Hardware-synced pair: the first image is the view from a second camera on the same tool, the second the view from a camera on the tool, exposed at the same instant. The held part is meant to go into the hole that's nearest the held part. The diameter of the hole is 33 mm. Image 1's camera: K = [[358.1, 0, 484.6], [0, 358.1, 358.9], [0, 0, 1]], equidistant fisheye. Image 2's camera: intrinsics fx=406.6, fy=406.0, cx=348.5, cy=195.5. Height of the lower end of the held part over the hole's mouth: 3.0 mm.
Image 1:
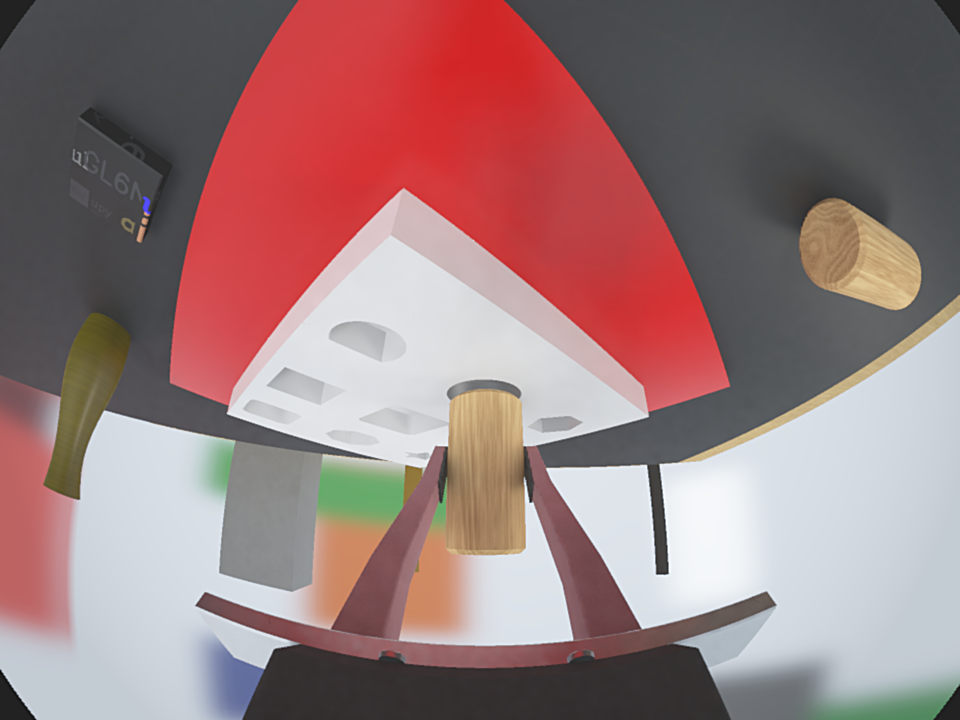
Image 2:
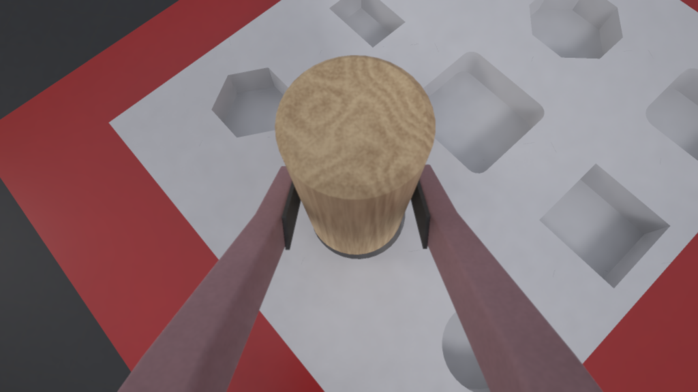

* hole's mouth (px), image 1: (484, 395)
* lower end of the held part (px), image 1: (485, 401)
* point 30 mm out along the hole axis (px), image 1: (483, 462)
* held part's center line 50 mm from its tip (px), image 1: (485, 517)
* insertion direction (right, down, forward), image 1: [0.00, -0.88, 0.47]
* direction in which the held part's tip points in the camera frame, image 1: [0.00, -0.88, 0.47]
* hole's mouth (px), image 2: (357, 212)
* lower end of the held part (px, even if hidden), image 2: (355, 209)
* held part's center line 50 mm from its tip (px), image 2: (355, 149)
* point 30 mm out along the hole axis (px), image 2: (358, 183)
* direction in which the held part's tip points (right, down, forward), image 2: [0.02, 0.30, 0.95]
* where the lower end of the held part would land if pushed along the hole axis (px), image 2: (355, 212)
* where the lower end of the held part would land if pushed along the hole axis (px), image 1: (485, 395)

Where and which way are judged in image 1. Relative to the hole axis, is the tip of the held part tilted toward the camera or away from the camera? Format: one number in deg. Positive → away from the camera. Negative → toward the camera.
0

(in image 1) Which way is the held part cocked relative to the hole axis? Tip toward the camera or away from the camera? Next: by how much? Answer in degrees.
0°

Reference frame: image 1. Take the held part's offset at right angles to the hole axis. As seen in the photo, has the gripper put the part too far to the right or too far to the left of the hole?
It has put it too far to the right.

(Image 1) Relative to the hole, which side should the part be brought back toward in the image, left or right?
Left
